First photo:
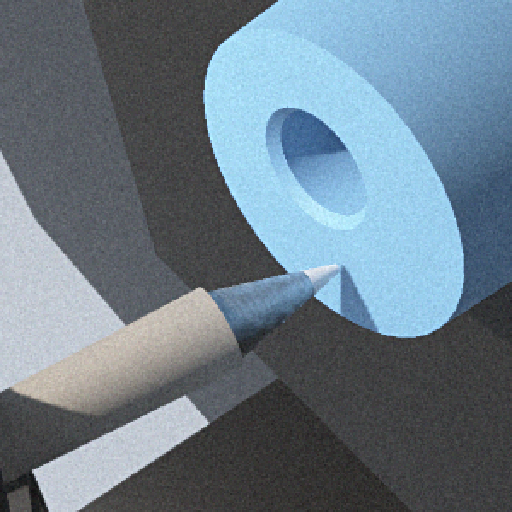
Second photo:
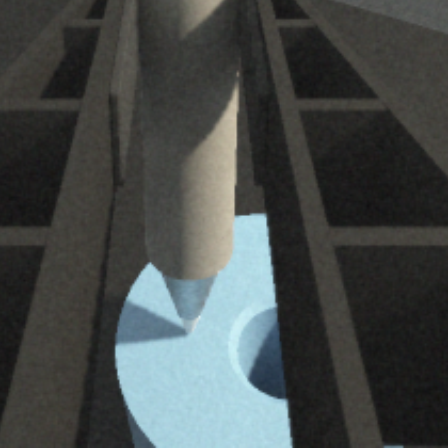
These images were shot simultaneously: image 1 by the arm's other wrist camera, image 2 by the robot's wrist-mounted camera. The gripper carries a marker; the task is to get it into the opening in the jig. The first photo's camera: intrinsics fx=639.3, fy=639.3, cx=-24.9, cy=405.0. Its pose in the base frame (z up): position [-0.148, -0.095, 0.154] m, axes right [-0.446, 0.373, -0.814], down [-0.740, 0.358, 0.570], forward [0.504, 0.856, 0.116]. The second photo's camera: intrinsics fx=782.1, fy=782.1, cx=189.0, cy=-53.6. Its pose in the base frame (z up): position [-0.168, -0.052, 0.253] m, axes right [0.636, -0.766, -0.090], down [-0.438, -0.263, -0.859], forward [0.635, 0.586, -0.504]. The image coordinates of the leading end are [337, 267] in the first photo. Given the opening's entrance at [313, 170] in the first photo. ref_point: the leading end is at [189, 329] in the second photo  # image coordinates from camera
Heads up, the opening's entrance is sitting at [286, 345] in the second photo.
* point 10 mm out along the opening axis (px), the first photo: [262, 206]
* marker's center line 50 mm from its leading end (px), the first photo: [97, 389]
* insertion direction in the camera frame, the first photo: [0.81, -0.57, -0.12]
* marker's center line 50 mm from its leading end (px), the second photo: [189, 138]
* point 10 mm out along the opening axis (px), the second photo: [284, 315]
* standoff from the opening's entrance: 0.0012 m
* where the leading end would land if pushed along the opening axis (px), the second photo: [190, 333]
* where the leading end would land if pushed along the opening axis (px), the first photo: [342, 264]
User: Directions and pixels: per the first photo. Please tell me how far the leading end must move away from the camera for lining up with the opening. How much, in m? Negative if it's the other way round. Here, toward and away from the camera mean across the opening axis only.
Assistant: -0.0119
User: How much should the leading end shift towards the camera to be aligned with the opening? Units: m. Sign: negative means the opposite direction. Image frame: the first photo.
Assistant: 0.0119
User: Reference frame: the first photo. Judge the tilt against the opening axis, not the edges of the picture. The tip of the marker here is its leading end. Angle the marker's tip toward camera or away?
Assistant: away
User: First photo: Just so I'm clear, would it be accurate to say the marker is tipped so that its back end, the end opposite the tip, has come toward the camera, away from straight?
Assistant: No
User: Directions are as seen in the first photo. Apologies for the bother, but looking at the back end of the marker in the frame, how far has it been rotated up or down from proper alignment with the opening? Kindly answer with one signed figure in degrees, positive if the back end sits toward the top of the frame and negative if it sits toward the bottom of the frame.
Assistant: +7°
